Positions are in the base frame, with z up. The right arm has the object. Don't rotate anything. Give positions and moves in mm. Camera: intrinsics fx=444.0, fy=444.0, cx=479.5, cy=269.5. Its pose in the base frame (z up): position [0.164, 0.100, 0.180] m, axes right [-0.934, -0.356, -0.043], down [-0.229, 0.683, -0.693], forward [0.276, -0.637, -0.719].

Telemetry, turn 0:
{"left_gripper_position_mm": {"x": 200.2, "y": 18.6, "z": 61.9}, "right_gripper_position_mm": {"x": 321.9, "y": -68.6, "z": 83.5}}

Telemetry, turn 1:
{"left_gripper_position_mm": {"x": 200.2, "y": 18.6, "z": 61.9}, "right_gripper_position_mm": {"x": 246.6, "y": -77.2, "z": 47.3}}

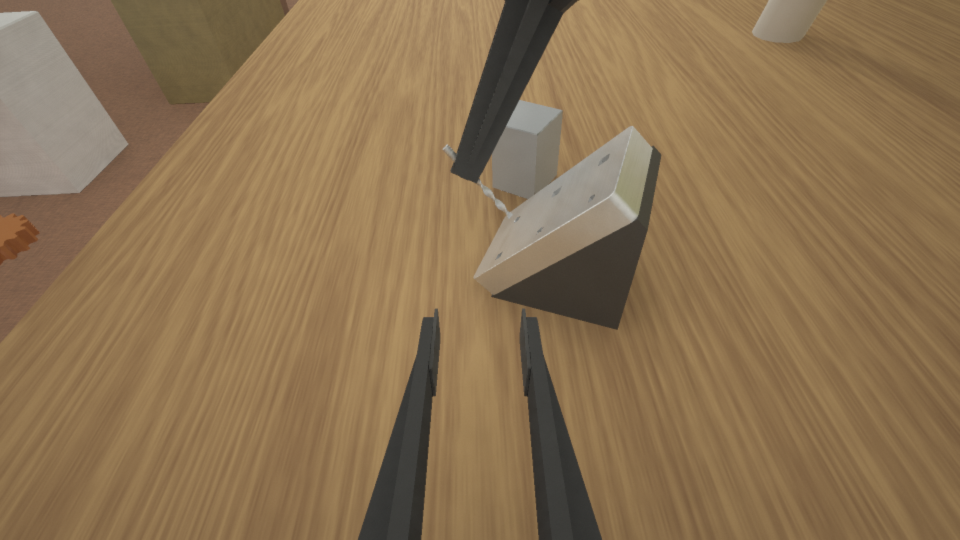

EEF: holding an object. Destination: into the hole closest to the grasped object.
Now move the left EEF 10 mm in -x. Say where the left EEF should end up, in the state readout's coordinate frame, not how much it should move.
{"x": 190.2, "y": 18.6, "z": 61.9}
